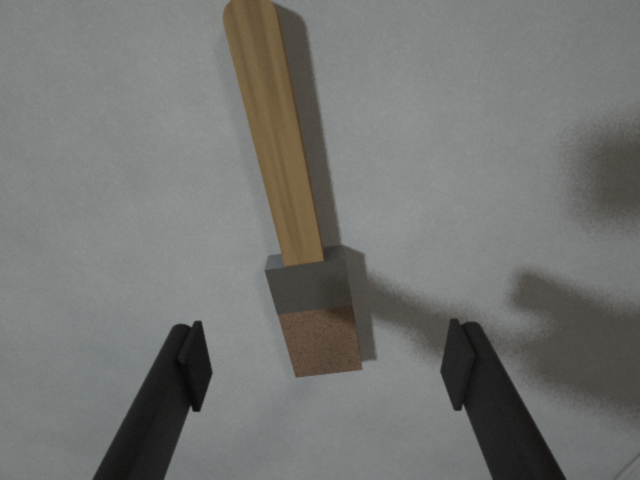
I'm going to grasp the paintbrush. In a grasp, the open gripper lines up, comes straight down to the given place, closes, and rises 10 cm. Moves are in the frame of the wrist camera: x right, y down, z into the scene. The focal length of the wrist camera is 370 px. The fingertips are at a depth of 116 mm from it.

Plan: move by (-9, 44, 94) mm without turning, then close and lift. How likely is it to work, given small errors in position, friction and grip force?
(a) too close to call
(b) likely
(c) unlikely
a
